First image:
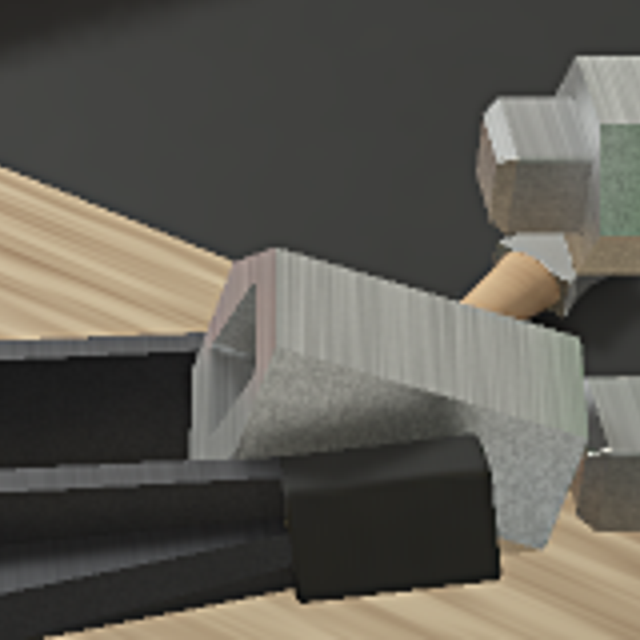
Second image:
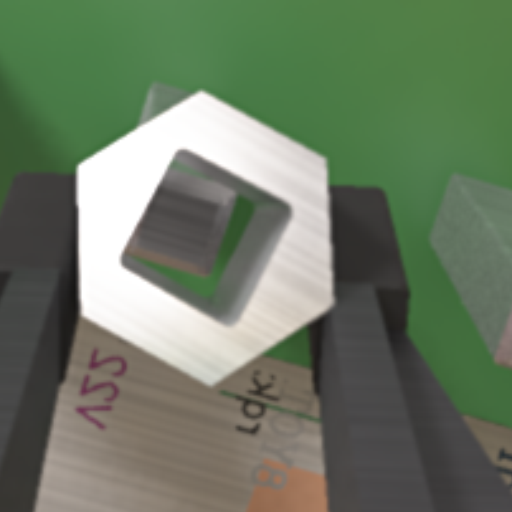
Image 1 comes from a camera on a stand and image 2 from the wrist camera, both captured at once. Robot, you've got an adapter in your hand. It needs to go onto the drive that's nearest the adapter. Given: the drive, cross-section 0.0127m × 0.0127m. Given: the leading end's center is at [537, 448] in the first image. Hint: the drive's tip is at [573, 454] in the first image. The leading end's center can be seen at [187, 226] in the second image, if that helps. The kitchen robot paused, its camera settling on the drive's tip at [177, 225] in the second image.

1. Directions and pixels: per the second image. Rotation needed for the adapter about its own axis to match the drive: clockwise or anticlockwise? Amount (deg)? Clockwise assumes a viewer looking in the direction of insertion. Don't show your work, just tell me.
11° anticlockwise
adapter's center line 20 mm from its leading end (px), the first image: [373, 400]
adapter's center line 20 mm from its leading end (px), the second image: [196, 231]
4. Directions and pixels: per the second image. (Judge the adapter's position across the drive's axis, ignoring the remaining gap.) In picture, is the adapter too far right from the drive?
Yes
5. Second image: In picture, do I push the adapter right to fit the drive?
No
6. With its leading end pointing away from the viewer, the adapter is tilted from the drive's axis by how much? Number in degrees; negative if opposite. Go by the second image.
+18
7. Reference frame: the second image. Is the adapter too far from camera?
No
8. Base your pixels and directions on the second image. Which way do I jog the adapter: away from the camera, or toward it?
away
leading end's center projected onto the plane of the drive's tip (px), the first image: [576, 448]
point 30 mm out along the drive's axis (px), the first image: [309, 456]
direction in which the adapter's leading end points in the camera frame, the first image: [0.94, 0.30, 0.14]
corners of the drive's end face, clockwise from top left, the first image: [569, 387], [589, 452], [577, 521], [558, 456]
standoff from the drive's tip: 4.4 mm
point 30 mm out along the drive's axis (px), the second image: [176, 324]
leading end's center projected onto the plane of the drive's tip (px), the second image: [187, 214]
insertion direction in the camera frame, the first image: [1.00, 0.00, 0.03]
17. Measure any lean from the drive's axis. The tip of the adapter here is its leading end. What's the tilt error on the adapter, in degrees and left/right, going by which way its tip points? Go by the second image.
2° left
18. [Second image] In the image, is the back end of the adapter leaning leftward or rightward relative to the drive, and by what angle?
Rightward, 2°
